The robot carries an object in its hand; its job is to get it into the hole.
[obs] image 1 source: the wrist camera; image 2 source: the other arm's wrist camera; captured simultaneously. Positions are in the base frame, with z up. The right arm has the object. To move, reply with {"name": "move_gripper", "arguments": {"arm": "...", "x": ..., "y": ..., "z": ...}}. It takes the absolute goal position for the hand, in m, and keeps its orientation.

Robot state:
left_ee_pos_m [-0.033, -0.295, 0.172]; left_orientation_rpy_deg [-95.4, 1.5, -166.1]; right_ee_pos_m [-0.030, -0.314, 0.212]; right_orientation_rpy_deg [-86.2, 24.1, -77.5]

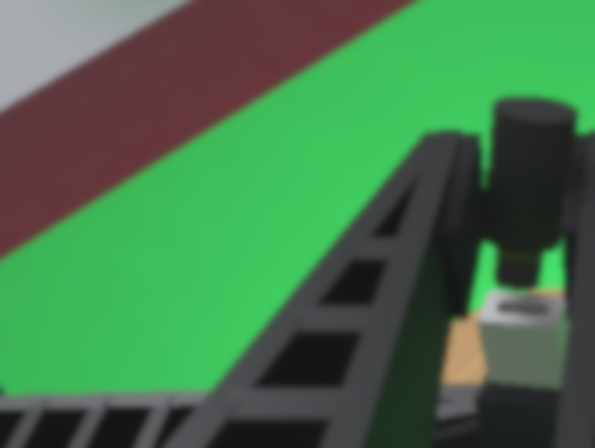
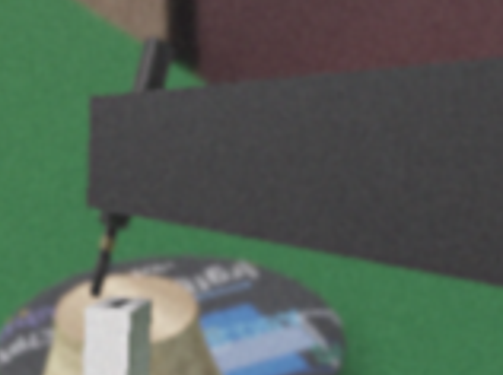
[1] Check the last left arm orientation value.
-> [-95.4, 1.5, -166.1]

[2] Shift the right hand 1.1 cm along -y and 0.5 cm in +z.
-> {"name": "move_gripper", "arguments": {"arm": "right", "x": -0.030, "y": -0.325, "z": 0.217}}
